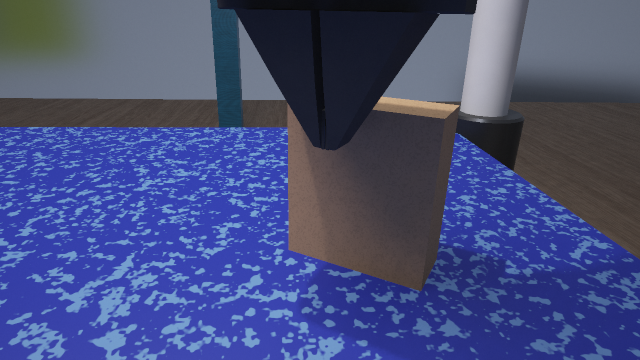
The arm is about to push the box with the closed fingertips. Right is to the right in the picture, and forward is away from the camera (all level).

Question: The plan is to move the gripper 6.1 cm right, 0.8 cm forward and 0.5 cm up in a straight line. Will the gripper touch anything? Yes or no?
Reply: Yes
